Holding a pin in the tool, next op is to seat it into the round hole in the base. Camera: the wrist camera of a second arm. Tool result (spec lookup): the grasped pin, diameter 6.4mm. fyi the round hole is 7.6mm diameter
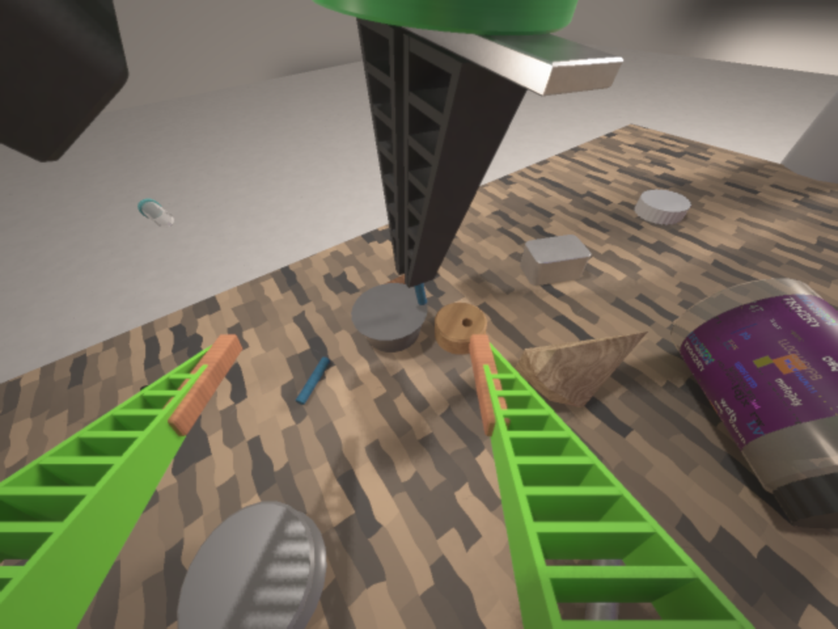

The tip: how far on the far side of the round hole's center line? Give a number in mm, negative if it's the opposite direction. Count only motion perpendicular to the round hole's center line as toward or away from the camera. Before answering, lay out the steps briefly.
Tip at [422, 302], round hole at [466, 322]
Gap along the axis ≈ 15.5 mm
Pushed straight in, it lands at [423, 317]
Its miss has a component of 4.7 px further from the camera
Scale that way ≈ 1.08 px/mm
Offset = 4.7 / 1.08 = 4.4 mm
Answer: 4.4
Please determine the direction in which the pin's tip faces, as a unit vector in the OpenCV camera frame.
[0.16, 0.66, 0.73]
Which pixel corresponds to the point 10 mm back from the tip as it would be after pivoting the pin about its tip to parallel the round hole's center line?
[421, 291]
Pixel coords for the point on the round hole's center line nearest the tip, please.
[468, 307]
